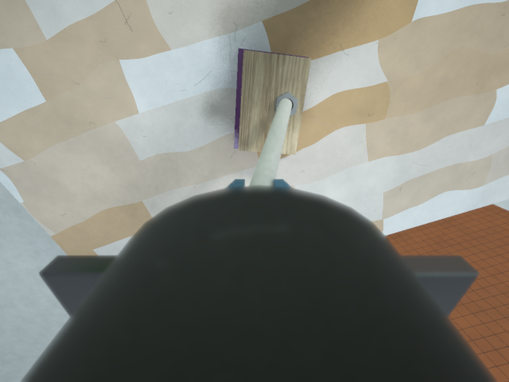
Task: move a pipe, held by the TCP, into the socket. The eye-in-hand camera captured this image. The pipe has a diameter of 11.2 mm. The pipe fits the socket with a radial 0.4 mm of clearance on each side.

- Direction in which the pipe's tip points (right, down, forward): [0.19, -0.64, 0.75]
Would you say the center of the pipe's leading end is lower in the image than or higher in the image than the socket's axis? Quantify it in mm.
Higher, 1 mm
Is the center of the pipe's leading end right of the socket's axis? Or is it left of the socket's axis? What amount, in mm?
Left, 3 mm
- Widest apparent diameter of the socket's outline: 15 px
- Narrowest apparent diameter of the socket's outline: 13 px
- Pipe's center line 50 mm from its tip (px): (278,128)
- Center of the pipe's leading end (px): (285,105)
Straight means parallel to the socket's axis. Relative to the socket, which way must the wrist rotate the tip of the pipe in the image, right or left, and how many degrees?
Left, 16 degrees
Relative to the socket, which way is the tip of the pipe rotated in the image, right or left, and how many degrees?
Right, 16 degrees
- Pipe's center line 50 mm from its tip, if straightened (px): (300,108)
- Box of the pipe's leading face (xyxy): [279, 98, 292, 111]
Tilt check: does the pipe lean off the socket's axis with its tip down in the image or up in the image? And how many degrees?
Up, 15 degrees
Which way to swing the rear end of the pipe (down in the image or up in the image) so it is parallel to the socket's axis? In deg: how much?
Up, 15 degrees
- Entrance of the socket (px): (286,105)
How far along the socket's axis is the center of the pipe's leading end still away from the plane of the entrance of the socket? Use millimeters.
Hard to tell from nearly end-on: roughly 0 to 18 mm. A look from the side would settle it.
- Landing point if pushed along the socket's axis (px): (283,104)
